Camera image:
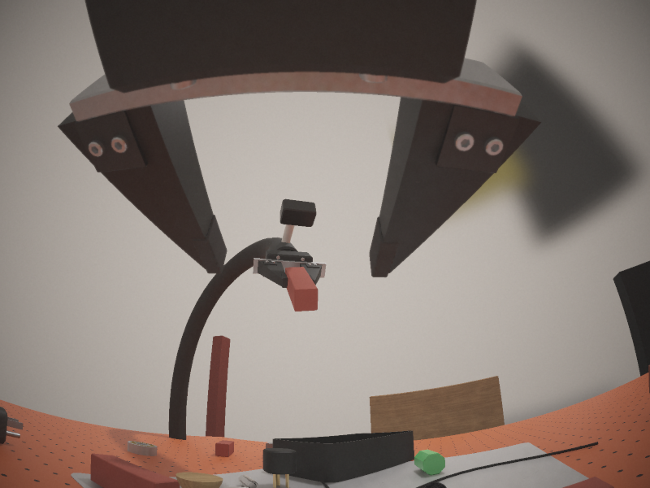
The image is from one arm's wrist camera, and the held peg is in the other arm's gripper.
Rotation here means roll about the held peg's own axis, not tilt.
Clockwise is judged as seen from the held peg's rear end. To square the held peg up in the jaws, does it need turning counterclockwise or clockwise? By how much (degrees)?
5.8° counterclockwise

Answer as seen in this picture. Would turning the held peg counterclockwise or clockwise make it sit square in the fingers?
clockwise

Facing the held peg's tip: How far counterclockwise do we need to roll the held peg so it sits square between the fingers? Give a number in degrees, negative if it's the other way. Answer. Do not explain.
-5.8
